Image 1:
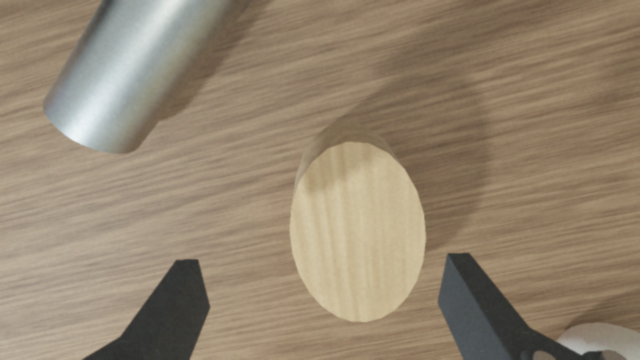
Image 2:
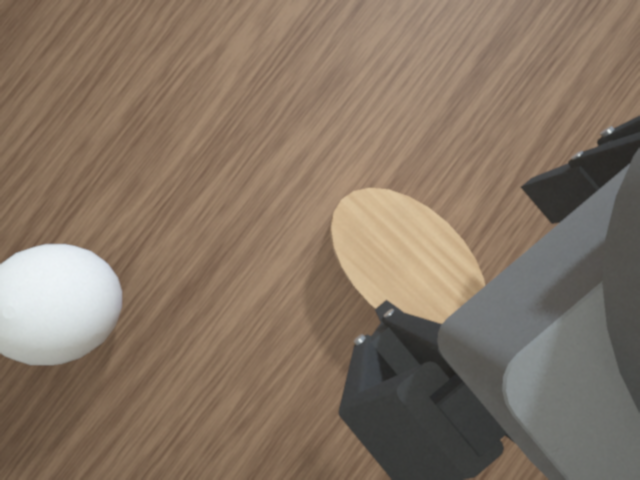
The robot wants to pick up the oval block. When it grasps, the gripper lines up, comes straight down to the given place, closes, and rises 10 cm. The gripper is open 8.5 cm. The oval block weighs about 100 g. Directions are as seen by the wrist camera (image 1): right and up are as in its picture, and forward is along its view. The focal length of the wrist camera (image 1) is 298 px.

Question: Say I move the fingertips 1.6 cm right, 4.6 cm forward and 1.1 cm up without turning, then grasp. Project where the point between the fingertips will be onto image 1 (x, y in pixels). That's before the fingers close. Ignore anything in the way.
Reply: (353, 230)

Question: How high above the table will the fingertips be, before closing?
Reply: 2.1 cm

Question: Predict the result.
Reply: It's held firmly, and lifts cleanly.
